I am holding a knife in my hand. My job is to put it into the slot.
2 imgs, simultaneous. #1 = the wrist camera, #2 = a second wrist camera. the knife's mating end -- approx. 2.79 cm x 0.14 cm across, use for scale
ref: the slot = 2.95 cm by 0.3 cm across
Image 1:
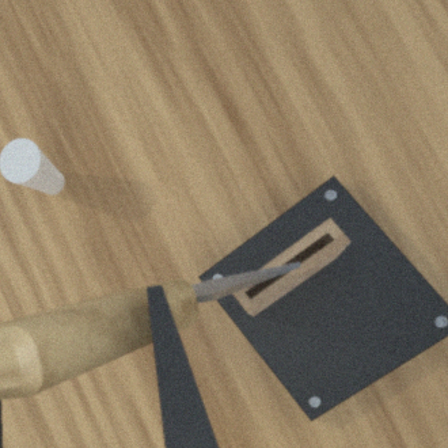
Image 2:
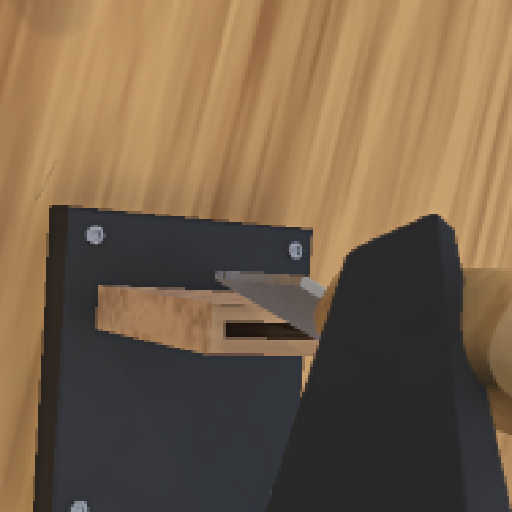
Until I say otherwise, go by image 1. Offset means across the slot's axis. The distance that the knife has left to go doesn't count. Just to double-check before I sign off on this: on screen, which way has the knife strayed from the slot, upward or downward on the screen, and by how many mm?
Downward, 1.4 mm

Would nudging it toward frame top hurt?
No

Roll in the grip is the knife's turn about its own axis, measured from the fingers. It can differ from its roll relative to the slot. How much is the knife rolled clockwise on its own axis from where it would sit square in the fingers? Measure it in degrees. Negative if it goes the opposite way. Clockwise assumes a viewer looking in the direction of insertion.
-3

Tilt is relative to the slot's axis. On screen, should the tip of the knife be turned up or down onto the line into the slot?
down

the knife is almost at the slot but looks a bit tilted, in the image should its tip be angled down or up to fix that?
its tip should be angled down.

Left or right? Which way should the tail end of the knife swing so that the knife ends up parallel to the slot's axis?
Right

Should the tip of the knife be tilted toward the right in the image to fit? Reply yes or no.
no

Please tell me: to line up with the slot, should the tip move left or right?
Right

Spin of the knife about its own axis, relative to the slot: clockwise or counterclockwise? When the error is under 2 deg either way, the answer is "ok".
Clockwise
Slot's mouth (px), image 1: [288, 266]
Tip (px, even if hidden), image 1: [260, 270]
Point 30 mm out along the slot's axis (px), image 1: [290, 256]
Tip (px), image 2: [275, 312]
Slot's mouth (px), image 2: [293, 331]
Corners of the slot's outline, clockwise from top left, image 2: [225, 321], [357, 325], [356, 340], [224, 337]
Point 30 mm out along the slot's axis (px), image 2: [390, 348]
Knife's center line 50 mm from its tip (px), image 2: [350, 328]
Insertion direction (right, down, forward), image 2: [-0.63, -0.10, 0.77]
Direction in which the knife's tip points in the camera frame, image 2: [-0.33, -0.07, 0.94]
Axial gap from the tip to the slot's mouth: 4.7 mm
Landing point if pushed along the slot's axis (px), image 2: [261, 310]
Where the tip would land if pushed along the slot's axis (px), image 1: [260, 272]

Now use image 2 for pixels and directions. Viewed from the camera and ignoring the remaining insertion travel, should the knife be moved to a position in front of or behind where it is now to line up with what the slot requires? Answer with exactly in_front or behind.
behind

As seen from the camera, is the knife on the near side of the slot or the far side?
near

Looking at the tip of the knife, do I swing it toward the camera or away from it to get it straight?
Toward

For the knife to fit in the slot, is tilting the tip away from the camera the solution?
No
